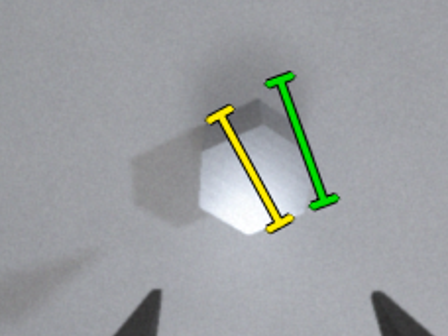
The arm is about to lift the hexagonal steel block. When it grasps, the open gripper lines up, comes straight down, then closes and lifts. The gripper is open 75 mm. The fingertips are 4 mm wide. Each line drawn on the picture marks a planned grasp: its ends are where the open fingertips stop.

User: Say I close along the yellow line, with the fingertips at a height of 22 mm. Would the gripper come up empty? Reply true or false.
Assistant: false
